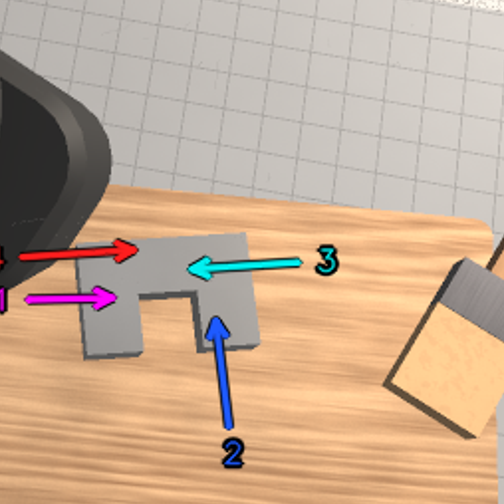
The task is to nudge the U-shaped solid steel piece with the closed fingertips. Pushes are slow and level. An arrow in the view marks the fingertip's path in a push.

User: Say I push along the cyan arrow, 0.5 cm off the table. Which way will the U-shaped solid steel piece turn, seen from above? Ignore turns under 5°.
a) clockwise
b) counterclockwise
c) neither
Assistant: b
